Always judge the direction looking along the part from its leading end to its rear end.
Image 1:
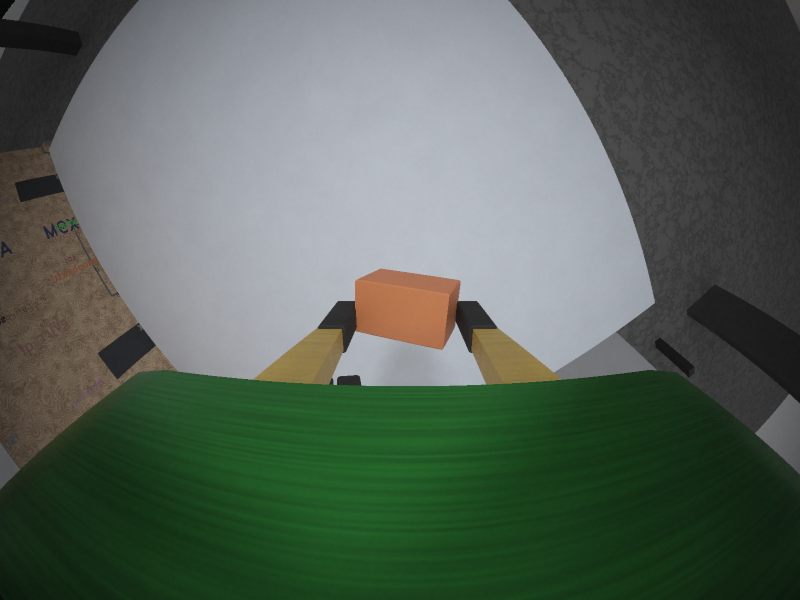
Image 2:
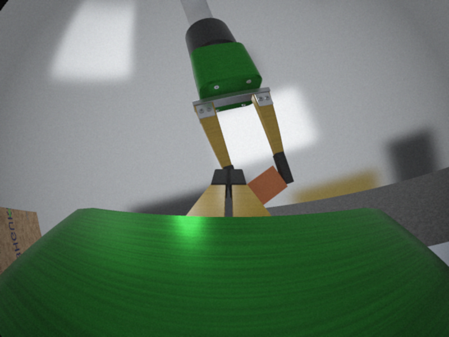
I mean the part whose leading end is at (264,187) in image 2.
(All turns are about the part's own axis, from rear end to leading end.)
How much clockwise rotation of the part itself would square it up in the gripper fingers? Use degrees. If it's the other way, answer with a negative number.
19

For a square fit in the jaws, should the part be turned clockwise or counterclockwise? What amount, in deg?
19° clockwise
